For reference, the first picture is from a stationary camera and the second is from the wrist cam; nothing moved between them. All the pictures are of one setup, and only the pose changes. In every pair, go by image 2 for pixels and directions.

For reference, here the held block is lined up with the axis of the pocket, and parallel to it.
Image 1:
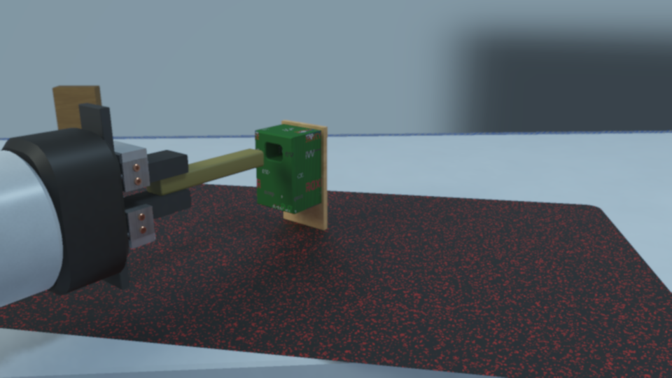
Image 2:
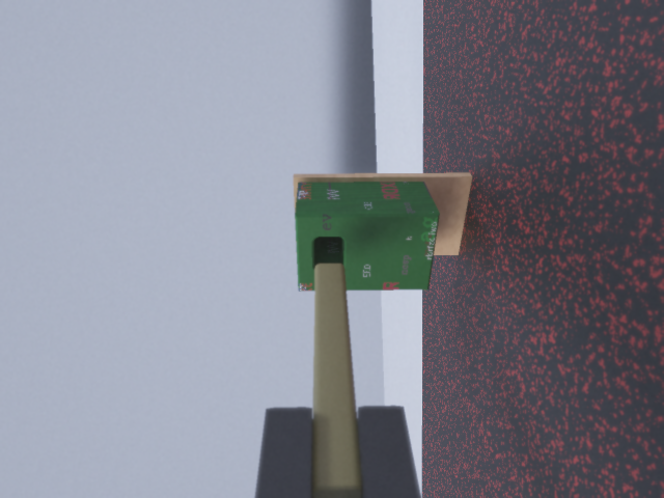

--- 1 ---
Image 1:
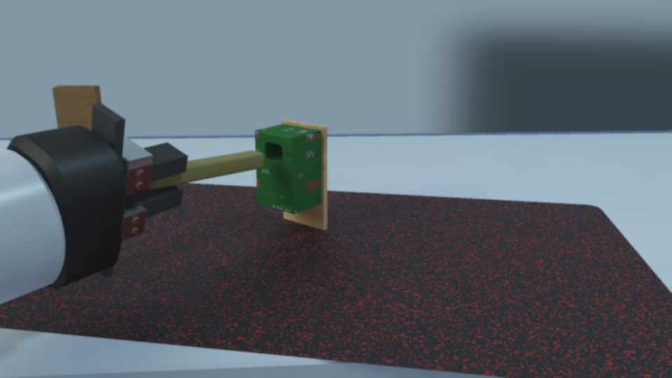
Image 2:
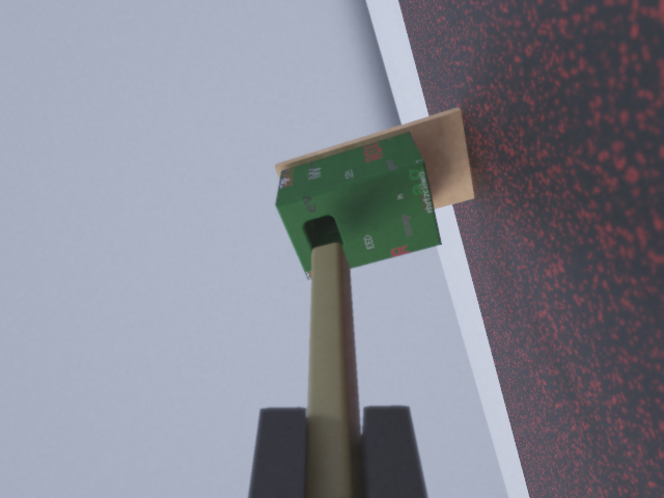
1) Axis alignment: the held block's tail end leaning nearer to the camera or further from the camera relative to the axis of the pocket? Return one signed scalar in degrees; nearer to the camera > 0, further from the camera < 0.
-7

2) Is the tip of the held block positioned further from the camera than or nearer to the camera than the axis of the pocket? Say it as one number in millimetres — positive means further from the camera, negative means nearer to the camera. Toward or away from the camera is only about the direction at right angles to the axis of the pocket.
1.0

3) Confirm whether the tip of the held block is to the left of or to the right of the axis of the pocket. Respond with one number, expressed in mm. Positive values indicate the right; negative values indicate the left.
2.8

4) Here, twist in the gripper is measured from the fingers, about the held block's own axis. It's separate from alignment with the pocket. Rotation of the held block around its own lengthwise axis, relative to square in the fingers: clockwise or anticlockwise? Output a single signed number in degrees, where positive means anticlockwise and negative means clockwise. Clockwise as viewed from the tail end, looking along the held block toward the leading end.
18

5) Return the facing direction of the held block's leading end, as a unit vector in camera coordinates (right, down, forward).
[-0.01, -0.65, 0.76]

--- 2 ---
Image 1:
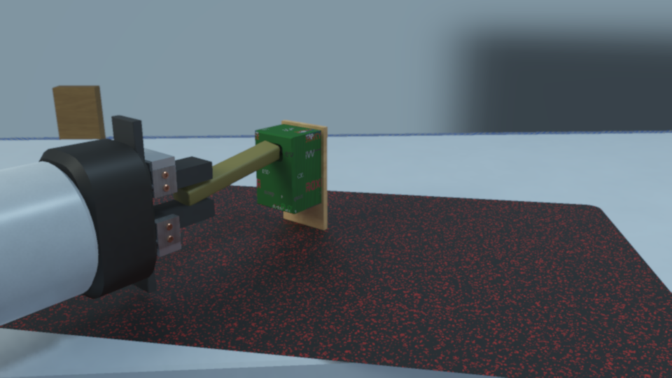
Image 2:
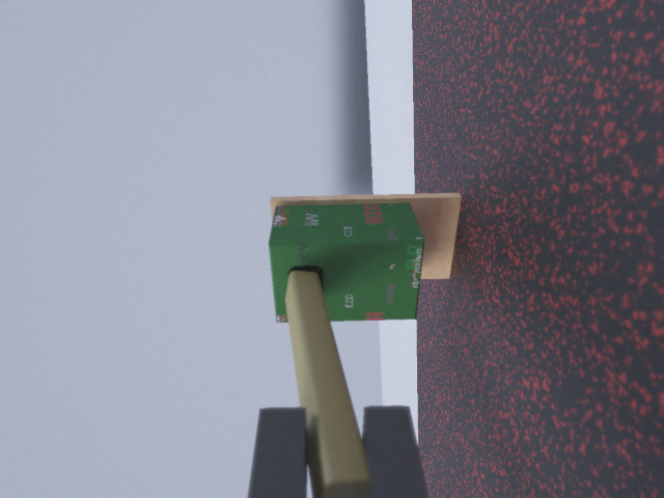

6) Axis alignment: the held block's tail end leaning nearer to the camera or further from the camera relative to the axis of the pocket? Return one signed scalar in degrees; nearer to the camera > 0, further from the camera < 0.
3

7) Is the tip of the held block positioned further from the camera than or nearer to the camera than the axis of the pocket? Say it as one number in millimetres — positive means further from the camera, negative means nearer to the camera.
0.3

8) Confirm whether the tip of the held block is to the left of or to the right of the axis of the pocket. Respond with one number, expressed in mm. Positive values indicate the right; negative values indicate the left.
-2.2

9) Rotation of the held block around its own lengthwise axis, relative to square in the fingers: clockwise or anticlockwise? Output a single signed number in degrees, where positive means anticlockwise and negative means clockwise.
-11

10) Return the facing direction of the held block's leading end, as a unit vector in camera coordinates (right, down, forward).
[-0.17, -0.48, 0.86]

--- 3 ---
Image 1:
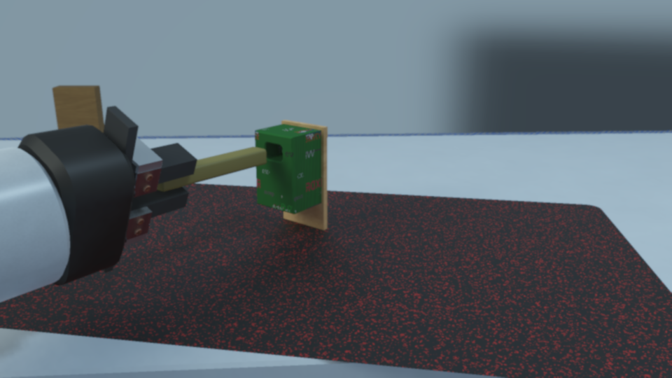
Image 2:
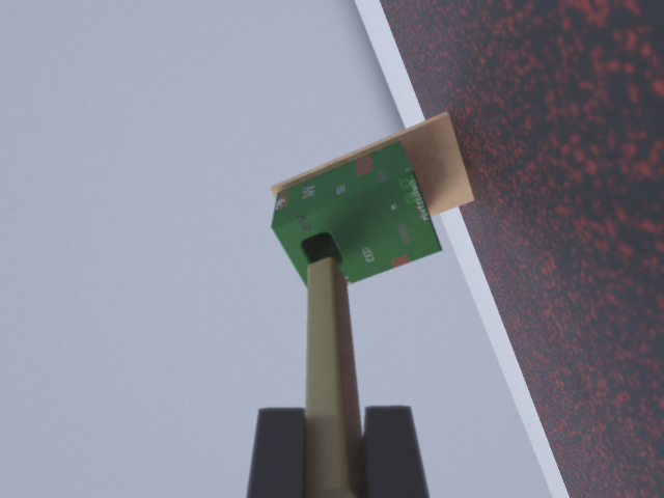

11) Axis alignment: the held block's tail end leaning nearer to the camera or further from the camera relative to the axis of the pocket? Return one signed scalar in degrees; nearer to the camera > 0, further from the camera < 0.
-2

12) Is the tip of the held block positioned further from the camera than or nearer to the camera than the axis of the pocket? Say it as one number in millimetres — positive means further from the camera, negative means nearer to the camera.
3.0

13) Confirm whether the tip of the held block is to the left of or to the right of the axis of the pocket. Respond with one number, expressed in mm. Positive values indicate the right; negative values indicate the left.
1.9

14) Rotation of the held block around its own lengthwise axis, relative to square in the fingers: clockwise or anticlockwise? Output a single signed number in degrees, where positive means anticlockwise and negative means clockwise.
24

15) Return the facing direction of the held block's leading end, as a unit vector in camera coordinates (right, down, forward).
[-0.03, -0.55, 0.83]
